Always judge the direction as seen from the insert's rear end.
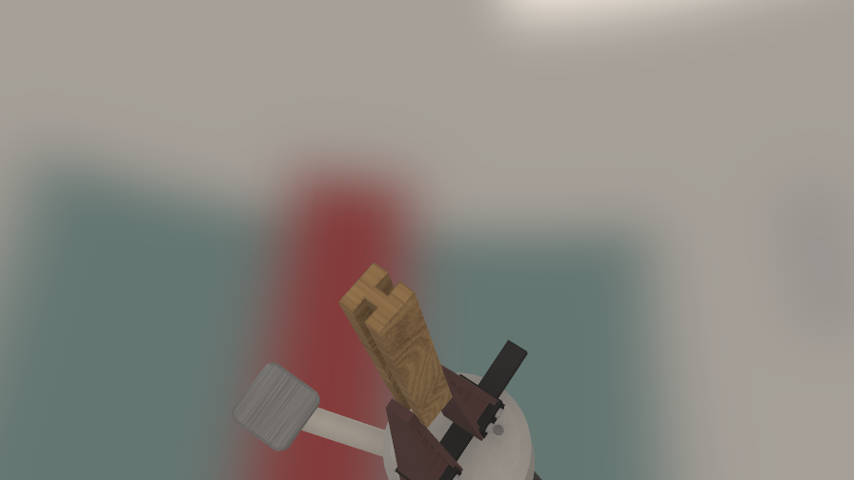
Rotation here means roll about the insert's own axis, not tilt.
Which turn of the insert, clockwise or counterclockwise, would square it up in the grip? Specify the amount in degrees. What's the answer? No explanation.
4.3° clockwise
